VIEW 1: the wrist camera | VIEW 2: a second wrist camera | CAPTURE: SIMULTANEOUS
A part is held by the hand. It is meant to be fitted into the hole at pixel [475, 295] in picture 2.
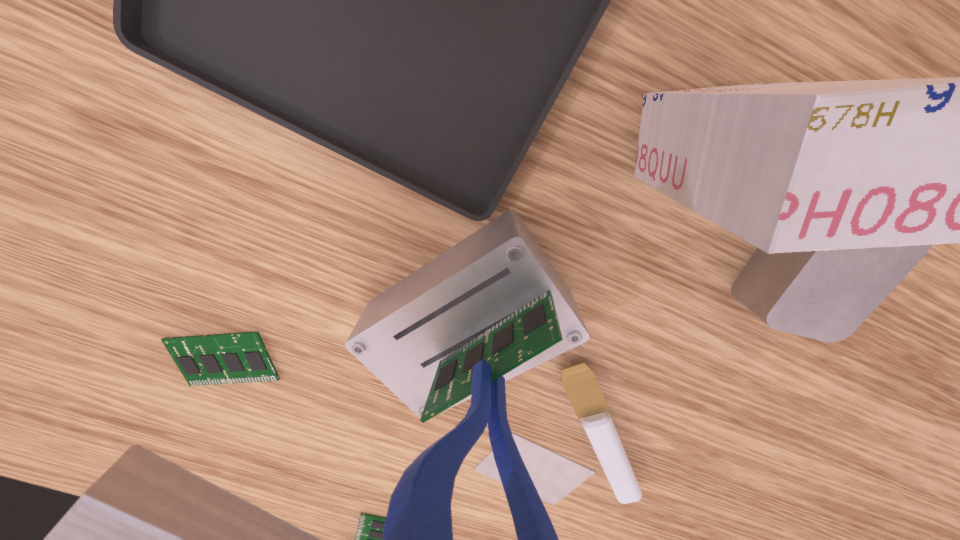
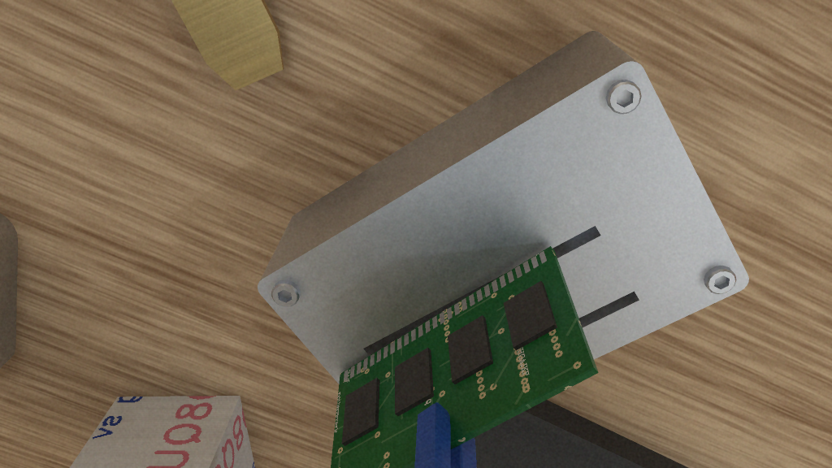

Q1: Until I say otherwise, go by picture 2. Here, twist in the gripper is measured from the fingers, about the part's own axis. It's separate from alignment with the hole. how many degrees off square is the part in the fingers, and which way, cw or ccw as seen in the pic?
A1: 4.6° cw
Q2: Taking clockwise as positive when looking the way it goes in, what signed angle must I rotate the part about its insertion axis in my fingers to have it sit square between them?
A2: -4.6°
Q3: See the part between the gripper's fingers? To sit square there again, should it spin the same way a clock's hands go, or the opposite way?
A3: It should spin the opposite way to a clock's hands, by 4.6°.
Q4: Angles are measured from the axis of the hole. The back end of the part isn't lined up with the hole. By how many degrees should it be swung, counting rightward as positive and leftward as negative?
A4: -3.4°
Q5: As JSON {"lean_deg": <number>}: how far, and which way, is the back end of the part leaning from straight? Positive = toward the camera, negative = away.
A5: {"lean_deg": -6.7}
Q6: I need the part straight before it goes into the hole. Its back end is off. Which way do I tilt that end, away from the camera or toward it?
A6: Toward the camera.
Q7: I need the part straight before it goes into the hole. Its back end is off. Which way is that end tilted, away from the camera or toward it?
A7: Away from the camera.
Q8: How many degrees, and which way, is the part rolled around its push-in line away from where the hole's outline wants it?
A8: 4.3° counterclockwise.
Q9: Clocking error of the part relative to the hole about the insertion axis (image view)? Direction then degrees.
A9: CCW 4.3 deg
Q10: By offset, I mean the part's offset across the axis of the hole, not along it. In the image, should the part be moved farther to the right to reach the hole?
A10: Yes
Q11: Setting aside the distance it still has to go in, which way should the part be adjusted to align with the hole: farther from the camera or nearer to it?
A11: Nearer
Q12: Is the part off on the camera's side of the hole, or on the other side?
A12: the other side
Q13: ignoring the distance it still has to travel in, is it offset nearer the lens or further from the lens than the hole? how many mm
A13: further from the lens, 4.6 mm
